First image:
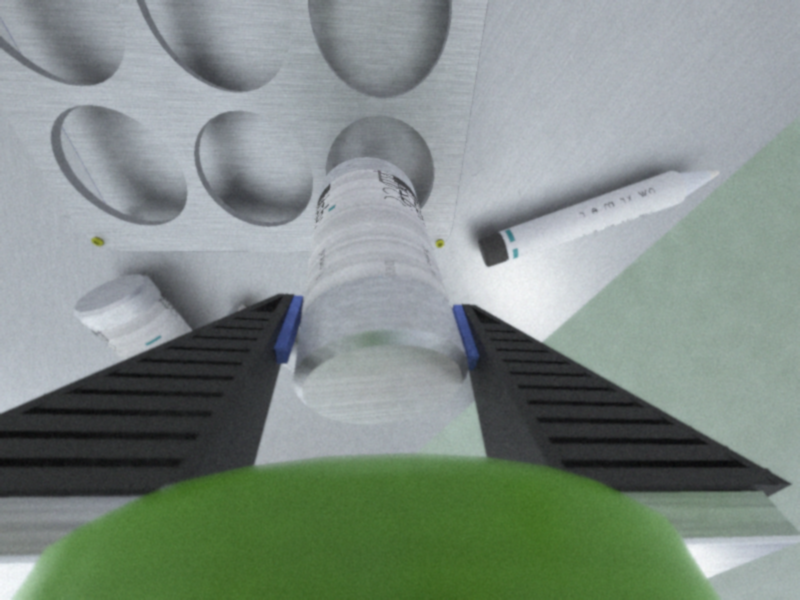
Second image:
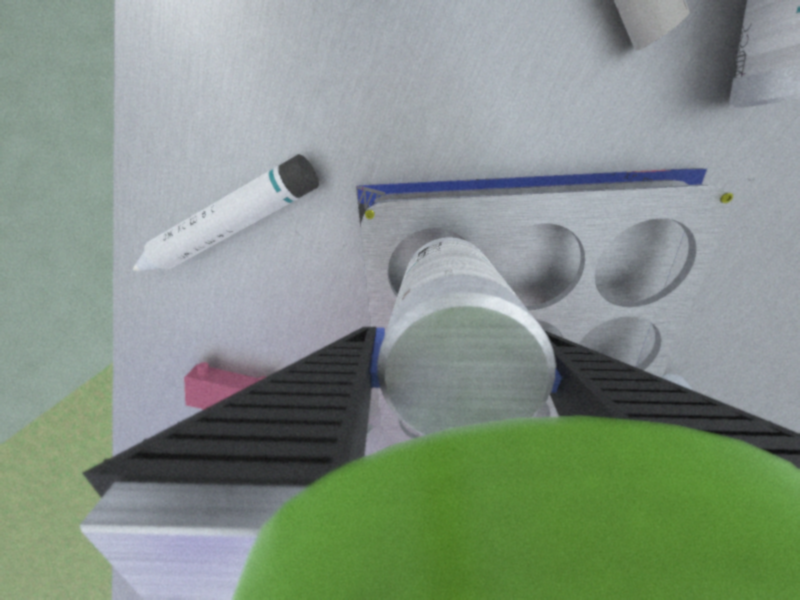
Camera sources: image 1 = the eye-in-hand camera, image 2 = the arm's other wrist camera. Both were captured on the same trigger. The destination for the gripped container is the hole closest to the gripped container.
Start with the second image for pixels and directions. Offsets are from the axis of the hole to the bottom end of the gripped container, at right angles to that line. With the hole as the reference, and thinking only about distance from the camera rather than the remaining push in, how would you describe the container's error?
Closer to the camera than the target

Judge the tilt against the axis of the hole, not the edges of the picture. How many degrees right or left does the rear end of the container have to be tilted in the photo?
2° right.

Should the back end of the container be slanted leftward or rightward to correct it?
It should be slanted rightward.

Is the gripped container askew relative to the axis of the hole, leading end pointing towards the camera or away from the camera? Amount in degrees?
8 degrees away

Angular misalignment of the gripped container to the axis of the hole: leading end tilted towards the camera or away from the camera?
Away
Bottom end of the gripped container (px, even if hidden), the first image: (367, 204)
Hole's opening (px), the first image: (380, 177)
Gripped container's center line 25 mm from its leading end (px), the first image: (370, 242)
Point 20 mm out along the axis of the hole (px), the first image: (381, 194)
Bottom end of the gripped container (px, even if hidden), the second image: (447, 279)
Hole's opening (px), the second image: (432, 273)
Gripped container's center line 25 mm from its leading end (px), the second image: (450, 297)
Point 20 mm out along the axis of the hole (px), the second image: (435, 289)
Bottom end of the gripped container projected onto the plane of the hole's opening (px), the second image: (443, 264)
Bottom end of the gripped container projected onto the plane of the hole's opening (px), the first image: (368, 188)

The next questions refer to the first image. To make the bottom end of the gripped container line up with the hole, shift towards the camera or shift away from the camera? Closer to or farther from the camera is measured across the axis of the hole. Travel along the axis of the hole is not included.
Towards

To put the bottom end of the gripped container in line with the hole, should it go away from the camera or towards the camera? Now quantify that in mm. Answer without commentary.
4.6 mm towards
